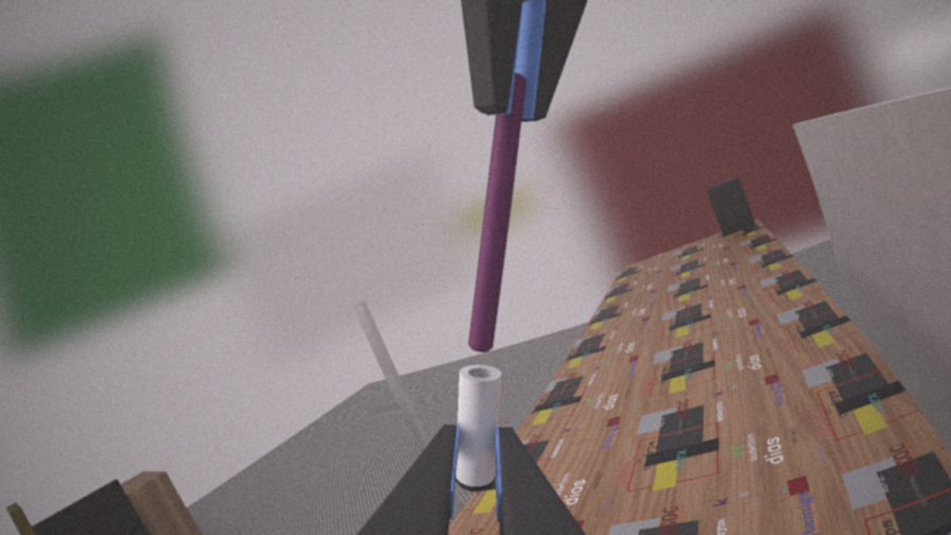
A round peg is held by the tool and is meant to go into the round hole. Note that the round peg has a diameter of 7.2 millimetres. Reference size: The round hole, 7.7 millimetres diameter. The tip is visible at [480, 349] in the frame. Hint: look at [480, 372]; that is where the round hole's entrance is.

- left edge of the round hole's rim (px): [467, 372]
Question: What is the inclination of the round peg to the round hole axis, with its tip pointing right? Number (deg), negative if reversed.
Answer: -4
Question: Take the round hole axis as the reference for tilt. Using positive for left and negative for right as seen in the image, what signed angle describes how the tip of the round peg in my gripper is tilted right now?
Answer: 4°
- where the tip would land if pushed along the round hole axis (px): [478, 386]
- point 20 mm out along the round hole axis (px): [483, 310]
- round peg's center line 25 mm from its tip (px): [491, 261]
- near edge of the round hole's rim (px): [480, 377]
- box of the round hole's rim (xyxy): [467, 367, 492, 377]
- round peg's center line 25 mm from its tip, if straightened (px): [484, 261]
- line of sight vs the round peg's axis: 72°
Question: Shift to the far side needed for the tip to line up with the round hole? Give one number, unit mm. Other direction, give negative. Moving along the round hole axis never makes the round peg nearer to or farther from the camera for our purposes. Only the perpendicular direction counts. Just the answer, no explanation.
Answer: +10.0
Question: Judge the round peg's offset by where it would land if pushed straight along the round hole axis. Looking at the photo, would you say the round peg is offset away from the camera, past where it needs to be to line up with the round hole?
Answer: No
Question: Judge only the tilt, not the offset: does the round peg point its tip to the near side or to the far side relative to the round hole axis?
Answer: near side
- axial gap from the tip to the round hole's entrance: 11.5 mm
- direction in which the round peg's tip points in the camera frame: [-0.12, 0.98, 0.16]
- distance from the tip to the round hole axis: 10.0 mm
